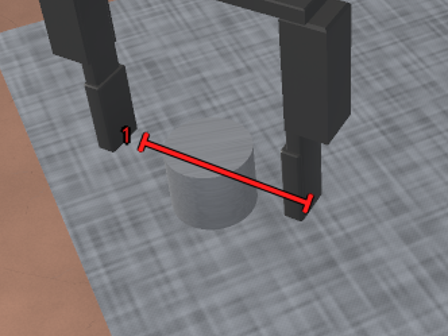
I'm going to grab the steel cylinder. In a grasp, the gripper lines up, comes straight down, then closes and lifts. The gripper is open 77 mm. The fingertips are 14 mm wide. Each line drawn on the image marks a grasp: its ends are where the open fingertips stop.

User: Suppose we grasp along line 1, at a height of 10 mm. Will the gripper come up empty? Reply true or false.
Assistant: false
